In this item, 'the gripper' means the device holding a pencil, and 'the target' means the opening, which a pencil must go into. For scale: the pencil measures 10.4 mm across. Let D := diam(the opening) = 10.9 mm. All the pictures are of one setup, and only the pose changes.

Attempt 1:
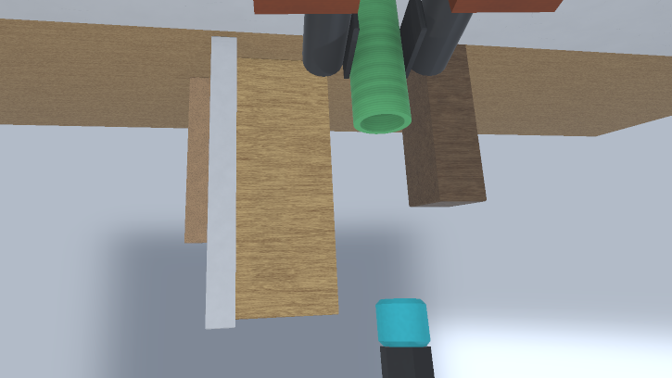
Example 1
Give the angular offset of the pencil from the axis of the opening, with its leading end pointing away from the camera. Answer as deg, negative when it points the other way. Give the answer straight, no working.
0
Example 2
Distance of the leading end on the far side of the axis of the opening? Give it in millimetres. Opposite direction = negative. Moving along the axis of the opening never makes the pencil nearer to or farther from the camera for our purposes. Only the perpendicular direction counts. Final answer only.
0.0
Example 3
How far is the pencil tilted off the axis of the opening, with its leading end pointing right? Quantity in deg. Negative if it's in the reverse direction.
0
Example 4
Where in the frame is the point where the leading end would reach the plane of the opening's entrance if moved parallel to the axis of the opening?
(382, 123)

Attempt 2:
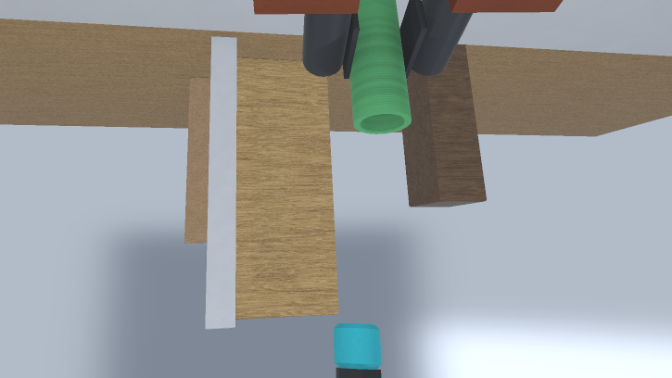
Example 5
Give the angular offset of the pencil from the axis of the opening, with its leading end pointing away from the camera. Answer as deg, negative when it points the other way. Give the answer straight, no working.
2
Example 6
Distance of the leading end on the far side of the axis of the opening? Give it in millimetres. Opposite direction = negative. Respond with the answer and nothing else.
9.5
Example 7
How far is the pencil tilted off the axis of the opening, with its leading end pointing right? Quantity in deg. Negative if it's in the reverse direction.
2
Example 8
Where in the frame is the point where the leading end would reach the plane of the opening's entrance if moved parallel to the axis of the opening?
(344, 140)

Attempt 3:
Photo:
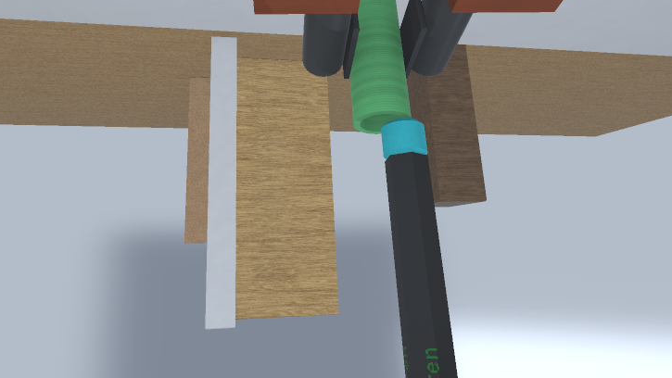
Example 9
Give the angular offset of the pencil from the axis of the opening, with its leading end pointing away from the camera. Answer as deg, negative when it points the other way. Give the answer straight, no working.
-2
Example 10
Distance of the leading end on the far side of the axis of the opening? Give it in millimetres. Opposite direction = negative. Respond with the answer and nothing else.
1.6
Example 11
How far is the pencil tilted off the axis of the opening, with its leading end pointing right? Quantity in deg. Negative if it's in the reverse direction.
0
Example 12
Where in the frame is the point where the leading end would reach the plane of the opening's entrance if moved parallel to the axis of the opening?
(401, 123)

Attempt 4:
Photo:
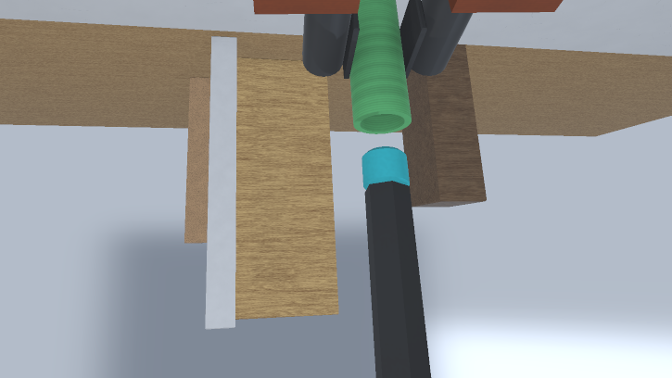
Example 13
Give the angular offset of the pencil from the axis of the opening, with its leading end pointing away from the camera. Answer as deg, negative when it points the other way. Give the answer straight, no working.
6
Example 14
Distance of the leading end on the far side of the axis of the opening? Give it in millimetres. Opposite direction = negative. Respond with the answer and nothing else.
-1.6
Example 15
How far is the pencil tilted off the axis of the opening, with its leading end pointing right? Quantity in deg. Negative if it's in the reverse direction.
1
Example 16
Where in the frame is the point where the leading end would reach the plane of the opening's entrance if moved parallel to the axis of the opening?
(380, 120)

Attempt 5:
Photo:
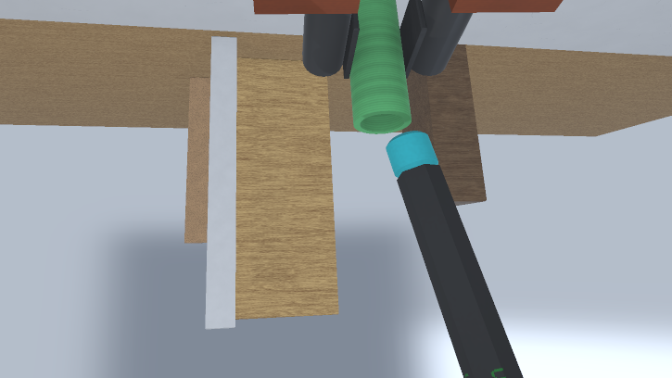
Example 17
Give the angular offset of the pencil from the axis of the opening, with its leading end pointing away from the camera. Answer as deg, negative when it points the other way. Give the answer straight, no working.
1
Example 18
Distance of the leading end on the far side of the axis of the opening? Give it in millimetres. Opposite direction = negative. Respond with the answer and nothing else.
-0.2
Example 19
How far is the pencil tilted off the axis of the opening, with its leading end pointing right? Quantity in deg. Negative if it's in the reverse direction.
-12
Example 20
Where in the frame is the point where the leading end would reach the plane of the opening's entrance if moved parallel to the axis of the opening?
(403, 120)

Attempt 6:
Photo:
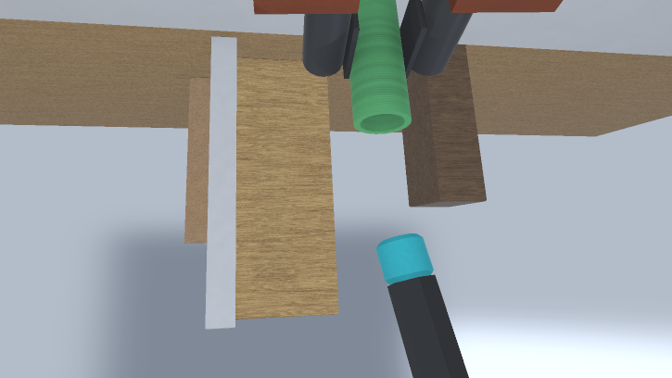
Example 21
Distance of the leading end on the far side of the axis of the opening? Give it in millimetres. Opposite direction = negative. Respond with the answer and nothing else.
-1.6
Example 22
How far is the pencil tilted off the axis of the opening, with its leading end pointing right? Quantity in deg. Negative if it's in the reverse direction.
-11
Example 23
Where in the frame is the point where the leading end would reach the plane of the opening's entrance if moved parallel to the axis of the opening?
(385, 120)

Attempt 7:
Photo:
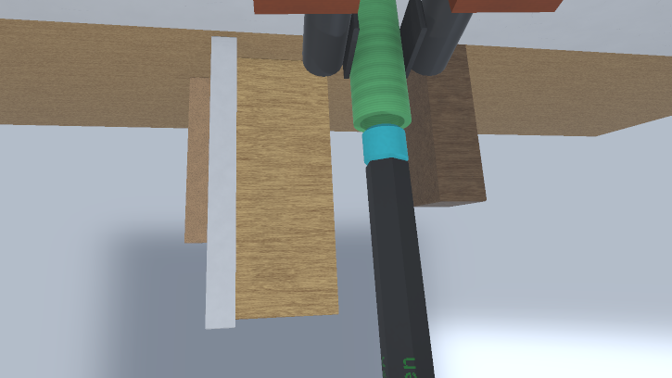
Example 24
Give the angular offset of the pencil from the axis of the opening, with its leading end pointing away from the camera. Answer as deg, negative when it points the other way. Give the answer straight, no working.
0
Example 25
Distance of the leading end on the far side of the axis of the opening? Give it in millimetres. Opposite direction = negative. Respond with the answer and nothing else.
0.0
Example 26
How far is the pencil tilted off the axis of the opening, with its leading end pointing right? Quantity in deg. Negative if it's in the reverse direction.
0
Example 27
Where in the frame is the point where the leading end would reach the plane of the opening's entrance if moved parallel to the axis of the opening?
(382, 123)

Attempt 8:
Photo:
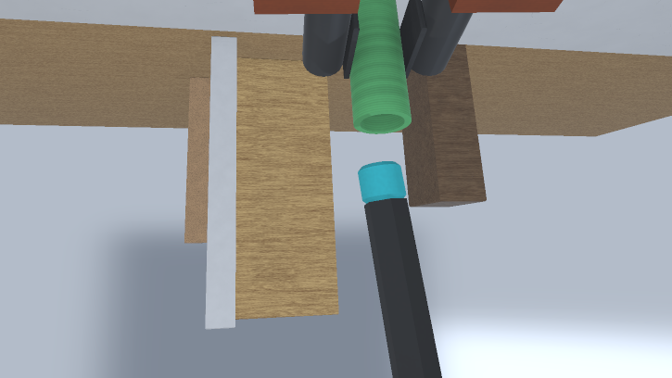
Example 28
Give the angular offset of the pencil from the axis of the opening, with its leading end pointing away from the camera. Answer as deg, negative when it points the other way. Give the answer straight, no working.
-7
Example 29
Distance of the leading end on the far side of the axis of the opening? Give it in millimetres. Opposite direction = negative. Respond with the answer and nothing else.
1.7
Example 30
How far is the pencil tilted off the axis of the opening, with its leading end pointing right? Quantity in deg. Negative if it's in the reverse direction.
-5
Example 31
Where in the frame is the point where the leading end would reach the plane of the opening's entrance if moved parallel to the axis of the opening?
(374, 126)
